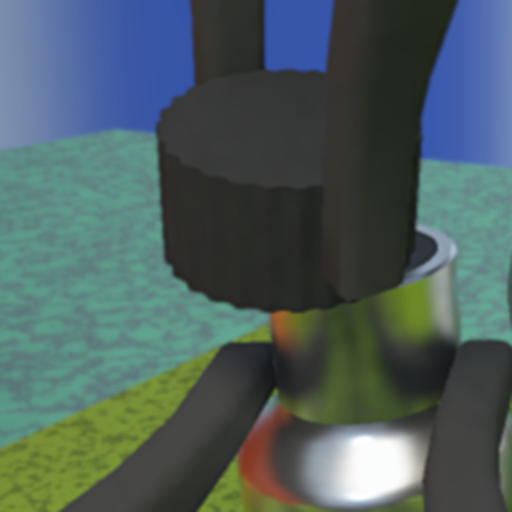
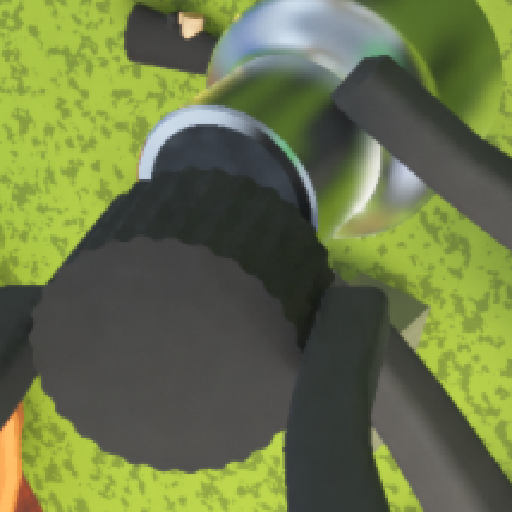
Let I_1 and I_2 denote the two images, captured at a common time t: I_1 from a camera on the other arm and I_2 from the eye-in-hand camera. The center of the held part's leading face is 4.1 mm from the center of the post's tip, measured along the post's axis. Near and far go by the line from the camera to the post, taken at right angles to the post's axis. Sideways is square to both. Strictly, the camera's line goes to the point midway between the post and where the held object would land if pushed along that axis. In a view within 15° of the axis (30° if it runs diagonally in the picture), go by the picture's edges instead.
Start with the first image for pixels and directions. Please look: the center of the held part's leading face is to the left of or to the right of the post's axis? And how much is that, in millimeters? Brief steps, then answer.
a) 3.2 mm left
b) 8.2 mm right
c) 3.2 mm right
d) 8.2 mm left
Leading end at [293, 240], post at [360, 253]
Gap along the axis ≈ 4.1 mm
Pushed straight on, it lands at [296, 270]
Its miss has a component of 65.2 px to the left
Scale that way ≈ 7.93 px/mm
Offset = 65.2 / 7.93 = 8.2 mm
Final answer: d
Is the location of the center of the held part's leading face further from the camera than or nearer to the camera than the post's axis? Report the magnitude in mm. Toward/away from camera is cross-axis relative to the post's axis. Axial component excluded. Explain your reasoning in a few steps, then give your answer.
The first image: leading end at [293, 240], post at [360, 253]
The second image: leading end at [211, 280], post at [224, 201]
Let g be the gap along the axis, d the offset away from the first image's camera, and s the offset to the right in the first image
s ≈ -8.2 mm
In the first image it looks 2.6 mm out along the axis: 0.93 g + 0.36 d + 0.01 s = 2.6
In the second image it looks 6.4 mm across the axis (down is positive): -0.9 d - 0.43 s = 6.4
Solving: g = 4.1 mm, d = -3.2 mm
Final answer: Nearer, 3.2 mm
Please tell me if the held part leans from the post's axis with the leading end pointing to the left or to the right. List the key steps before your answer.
Leading end at [293, 240]
10 mm back along its center line: [293, 173]
If it were straight, that would be at [285, 166]
The difference has a component of 8.4 px to the right
At about 8.42 px/mm, that's 8.4 / 8.42 = 1.0 mm
Its tail end leans asin(1.0 / 10) = 6° that way, so its leading end points to the left
Final answer: Left
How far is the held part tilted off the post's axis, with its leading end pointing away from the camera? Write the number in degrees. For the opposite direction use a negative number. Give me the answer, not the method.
14
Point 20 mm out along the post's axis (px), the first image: [346, 109]
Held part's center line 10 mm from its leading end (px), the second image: [186, 324]
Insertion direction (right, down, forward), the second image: [0.30, -0.35, 0.89]
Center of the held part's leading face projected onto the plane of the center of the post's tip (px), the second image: [228, 264]
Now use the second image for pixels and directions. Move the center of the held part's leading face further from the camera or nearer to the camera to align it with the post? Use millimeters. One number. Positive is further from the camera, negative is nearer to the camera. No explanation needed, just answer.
-6.2
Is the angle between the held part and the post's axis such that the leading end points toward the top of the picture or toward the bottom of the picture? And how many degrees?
Up, 10 degrees
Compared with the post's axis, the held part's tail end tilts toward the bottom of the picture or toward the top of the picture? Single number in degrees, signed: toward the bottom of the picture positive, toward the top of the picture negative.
10
